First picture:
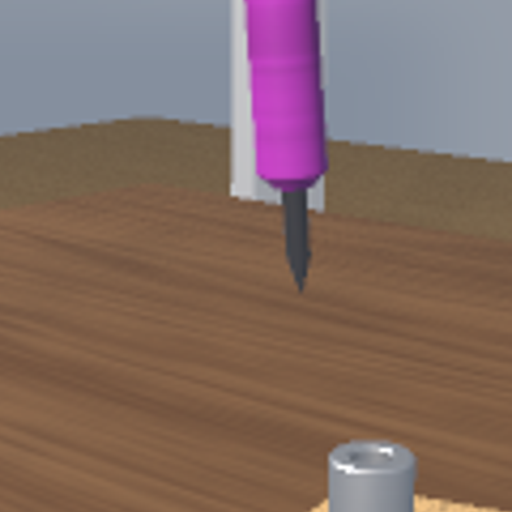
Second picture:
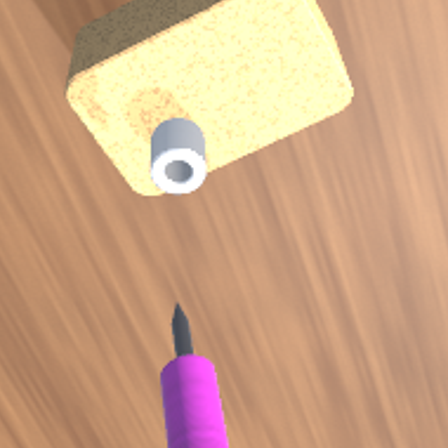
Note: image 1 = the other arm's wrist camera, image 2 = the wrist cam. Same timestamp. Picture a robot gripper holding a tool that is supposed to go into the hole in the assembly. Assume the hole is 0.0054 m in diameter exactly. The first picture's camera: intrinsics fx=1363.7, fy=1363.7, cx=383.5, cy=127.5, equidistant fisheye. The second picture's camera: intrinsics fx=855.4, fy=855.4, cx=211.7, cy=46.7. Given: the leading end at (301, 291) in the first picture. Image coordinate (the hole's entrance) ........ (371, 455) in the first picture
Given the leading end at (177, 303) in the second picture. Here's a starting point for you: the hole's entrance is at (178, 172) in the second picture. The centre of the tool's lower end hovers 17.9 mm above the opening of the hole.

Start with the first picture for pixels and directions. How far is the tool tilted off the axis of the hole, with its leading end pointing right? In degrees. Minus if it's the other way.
4
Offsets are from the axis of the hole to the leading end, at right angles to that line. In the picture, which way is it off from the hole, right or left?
left
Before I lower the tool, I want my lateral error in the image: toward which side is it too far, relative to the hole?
The left.
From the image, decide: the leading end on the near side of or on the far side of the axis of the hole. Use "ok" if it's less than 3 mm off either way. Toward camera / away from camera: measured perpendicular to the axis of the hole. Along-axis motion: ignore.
far side
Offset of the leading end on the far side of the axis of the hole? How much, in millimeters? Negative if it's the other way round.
14.1
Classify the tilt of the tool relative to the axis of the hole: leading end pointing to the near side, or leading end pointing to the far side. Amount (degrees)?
3° to the far side
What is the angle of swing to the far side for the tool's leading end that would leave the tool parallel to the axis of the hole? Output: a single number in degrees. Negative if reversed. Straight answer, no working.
-3
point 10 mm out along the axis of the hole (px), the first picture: (373, 381)
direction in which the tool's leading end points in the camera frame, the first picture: [0.05, 0.98, 0.20]
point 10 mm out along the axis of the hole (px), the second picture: (178, 205)
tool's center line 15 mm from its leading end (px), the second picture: (186, 367)
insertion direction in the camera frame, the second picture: [-0.04, -0.47, 0.88]
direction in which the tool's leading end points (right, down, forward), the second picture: [-0.14, -0.47, 0.87]
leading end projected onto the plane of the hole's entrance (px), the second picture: (176, 239)
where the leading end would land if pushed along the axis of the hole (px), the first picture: (300, 416)
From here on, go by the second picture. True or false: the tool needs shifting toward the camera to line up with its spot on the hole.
True
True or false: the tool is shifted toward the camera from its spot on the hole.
False
